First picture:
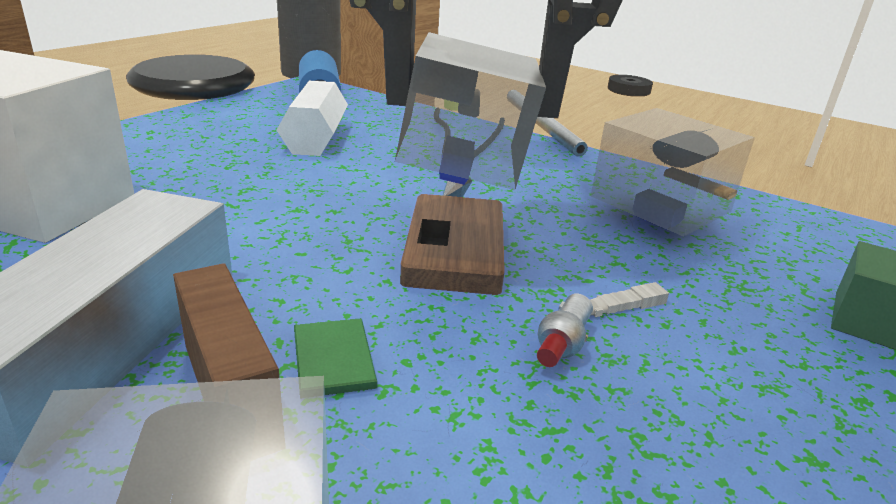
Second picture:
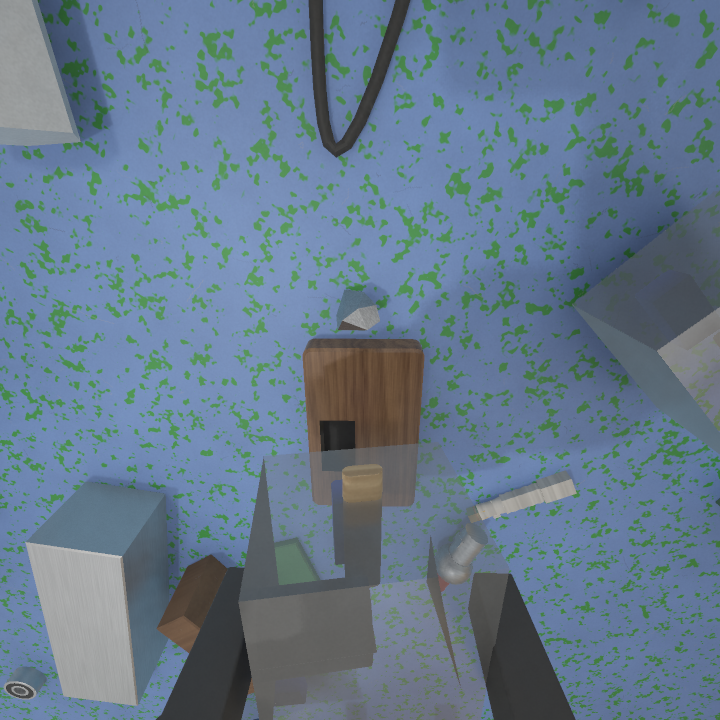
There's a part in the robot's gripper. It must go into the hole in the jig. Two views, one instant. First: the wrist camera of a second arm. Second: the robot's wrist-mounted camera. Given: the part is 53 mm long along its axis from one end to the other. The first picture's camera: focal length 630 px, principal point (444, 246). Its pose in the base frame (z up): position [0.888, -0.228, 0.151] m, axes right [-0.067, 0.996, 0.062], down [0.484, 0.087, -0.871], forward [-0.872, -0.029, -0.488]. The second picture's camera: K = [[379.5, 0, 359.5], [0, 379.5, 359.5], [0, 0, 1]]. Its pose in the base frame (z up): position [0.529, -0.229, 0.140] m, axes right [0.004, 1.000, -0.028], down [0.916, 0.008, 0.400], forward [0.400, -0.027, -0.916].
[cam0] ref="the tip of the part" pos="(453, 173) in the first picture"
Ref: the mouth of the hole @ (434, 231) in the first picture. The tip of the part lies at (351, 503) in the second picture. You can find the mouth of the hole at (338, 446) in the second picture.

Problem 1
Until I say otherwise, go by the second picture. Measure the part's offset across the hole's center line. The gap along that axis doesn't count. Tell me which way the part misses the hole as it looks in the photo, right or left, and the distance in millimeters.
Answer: Right, 6.9 millimeters

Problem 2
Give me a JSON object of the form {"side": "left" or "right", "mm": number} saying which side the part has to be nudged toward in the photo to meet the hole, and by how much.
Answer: {"side": "left", "mm": 6.9}

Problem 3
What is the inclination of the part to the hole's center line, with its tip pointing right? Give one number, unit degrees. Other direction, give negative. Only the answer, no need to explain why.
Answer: -9

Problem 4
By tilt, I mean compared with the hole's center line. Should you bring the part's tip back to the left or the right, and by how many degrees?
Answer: The right, 9°

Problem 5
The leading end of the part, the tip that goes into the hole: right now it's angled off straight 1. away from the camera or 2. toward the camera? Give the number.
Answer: 1

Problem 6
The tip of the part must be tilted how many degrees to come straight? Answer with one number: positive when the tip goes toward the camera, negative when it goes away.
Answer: +3°
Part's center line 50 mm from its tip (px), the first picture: (480, 63)
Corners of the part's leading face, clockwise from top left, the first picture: (442, 163), (465, 168), (464, 184), (439, 179)
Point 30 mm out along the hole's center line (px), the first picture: (438, 173)
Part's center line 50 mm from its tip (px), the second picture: (375, 667)
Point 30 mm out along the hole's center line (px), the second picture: (330, 500)
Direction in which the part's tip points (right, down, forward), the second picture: [-0.13, -0.37, 0.92]
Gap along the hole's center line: 30.6 mm
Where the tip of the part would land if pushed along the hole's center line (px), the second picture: (354, 447)
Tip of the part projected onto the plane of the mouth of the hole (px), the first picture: (448, 233)

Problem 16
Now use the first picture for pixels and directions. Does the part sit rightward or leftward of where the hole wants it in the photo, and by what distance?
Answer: Rightward, 6.8 mm

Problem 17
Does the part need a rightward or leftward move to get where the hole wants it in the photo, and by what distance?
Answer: Leftward, 6.8 mm
